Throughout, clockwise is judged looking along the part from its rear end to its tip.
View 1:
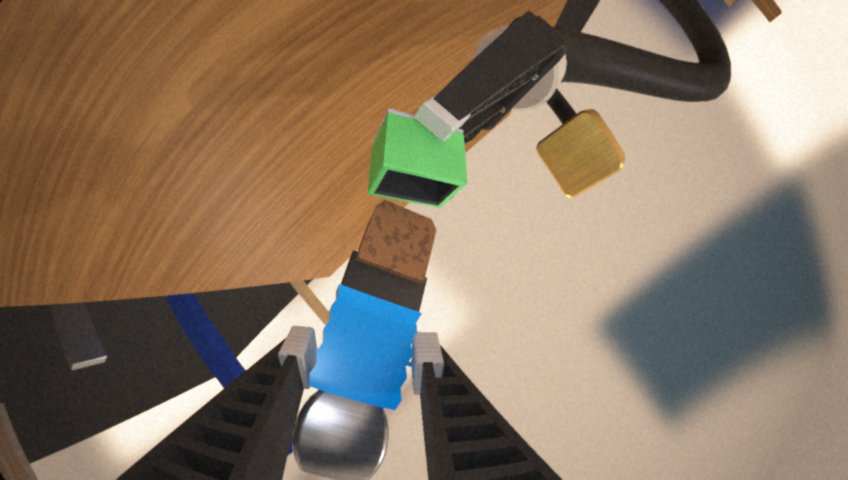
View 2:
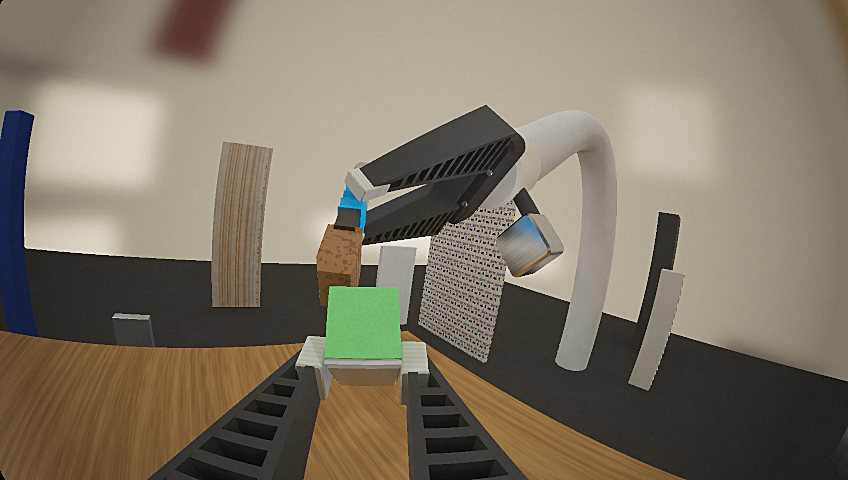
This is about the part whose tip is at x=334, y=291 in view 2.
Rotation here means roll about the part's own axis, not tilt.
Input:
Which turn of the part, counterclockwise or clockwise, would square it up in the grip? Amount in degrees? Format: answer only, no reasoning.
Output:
16 degrees counterclockwise

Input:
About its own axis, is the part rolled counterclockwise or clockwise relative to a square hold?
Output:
Clockwise
